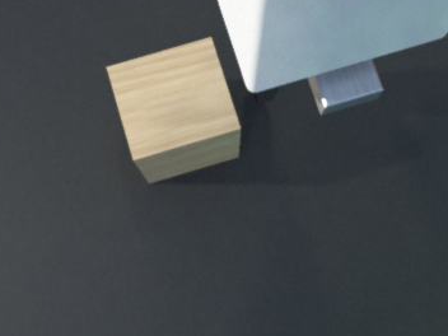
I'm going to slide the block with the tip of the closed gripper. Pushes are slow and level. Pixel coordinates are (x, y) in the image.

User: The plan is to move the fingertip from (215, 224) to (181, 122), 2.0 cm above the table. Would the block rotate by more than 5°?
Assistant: No
